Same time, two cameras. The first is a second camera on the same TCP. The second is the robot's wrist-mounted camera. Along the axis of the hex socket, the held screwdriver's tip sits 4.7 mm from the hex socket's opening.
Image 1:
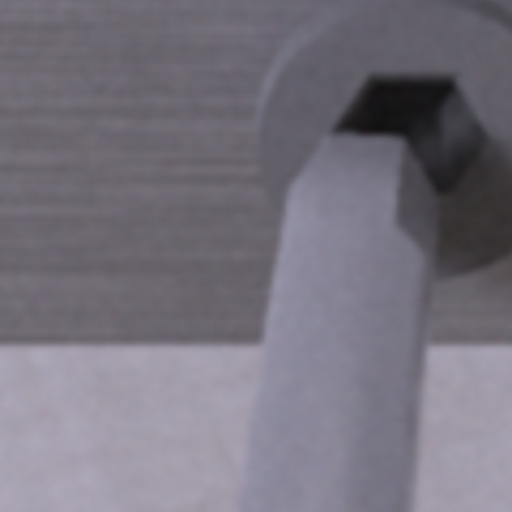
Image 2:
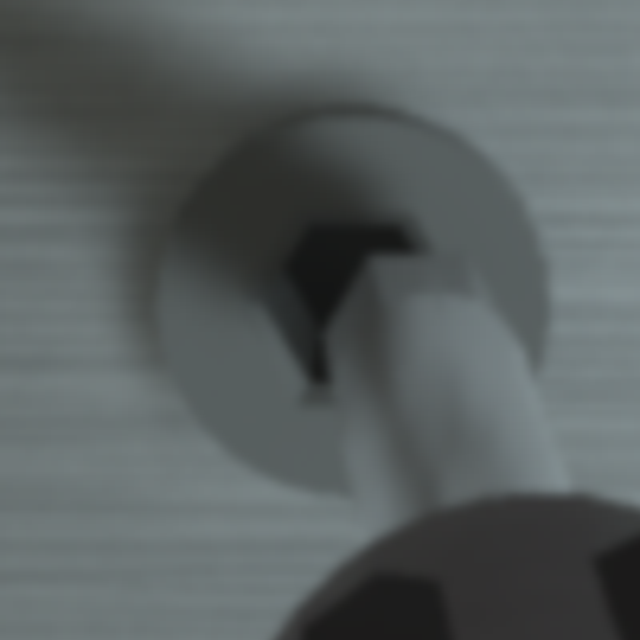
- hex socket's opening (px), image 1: (415, 145)
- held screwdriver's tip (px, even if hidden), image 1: (364, 189)
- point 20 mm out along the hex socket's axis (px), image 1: (436, 339)
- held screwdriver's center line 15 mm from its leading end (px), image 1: (347, 334)
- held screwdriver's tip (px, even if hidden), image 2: (416, 330)
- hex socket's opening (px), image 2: (353, 309)
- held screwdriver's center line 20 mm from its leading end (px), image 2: (448, 451)
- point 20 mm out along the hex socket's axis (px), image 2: (330, 420)
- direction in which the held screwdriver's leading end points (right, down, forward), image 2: [-0.11, -0.18, 0.98]
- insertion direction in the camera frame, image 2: [0.00, -0.17, 0.99]
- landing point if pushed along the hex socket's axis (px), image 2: (420, 306)
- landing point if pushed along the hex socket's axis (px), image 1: (361, 147)
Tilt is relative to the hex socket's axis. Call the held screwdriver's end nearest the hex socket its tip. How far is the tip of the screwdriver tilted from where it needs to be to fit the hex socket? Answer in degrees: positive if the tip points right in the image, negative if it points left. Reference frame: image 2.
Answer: -6°
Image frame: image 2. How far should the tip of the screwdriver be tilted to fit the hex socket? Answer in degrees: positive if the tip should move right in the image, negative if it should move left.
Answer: +6°
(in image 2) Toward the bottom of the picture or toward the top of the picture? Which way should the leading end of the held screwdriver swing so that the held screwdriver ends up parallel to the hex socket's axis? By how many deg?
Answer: 1° down
